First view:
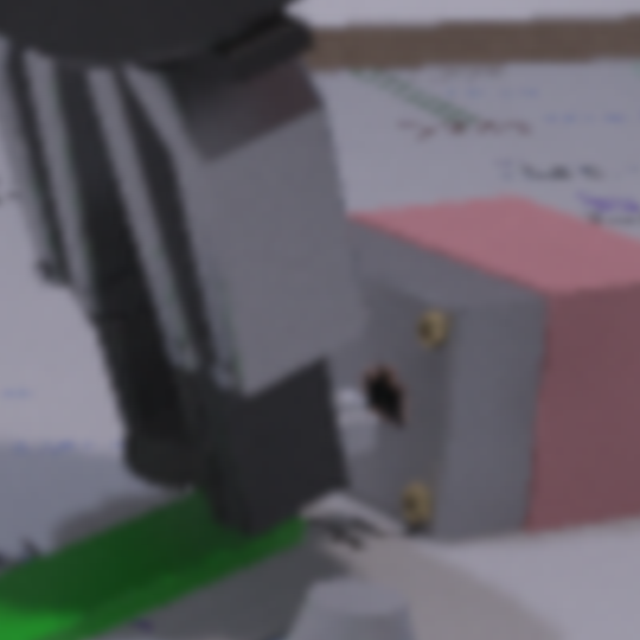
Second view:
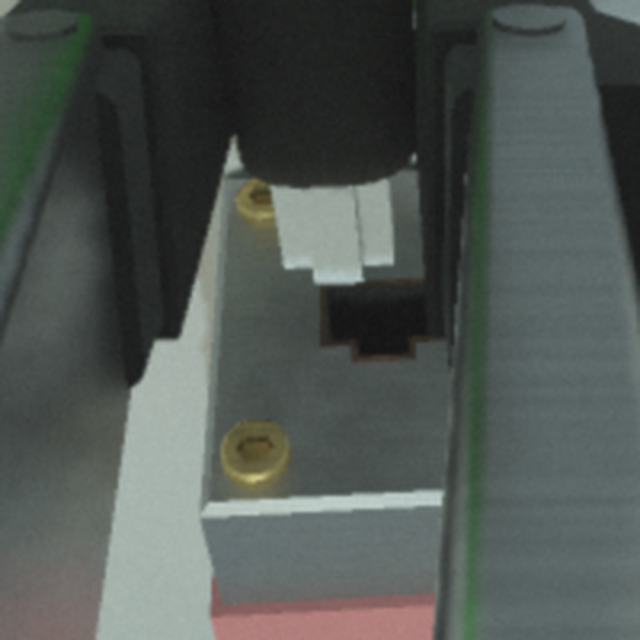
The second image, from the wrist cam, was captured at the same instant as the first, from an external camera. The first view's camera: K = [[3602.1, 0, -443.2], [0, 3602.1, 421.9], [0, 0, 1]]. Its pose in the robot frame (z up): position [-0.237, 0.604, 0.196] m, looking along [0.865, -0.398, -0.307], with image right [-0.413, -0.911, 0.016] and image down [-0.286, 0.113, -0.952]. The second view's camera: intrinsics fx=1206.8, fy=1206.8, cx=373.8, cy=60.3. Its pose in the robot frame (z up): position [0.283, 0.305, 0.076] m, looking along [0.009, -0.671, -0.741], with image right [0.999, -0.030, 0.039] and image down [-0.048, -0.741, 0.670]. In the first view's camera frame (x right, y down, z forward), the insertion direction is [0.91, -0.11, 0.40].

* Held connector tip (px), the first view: (355, 422)
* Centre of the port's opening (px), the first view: (383, 398)
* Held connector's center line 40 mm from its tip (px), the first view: (177, 452)
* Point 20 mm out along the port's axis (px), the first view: (295, 410)
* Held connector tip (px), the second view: (340, 243)
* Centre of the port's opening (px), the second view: (381, 311)
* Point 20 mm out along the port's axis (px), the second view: (376, 191)
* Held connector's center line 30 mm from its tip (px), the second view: (314, 30)
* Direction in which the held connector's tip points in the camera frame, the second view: [0.06, 0.75, 0.66]
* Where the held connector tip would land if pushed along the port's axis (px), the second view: (344, 295)
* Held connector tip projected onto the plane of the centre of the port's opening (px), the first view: (396, 417)

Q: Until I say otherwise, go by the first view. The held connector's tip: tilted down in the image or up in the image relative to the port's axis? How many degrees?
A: Up, 1°

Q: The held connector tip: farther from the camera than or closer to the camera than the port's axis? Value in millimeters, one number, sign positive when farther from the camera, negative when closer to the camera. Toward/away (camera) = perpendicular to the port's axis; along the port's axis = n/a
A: -2.9

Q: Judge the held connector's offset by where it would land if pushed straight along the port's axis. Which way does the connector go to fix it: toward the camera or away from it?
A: Away from the camera, 2.9 mm.

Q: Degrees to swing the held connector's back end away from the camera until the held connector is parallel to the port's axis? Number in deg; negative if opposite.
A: 1

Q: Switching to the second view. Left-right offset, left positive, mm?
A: 4.1 mm

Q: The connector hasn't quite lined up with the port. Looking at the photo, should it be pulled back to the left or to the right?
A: It should be pulled back to the right.
